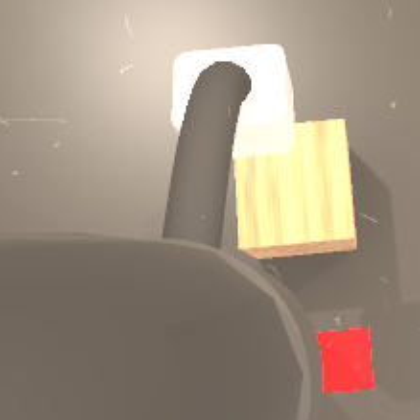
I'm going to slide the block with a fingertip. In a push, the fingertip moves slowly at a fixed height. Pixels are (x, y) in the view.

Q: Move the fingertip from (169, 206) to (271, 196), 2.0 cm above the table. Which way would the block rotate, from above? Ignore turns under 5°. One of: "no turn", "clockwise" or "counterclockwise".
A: no turn
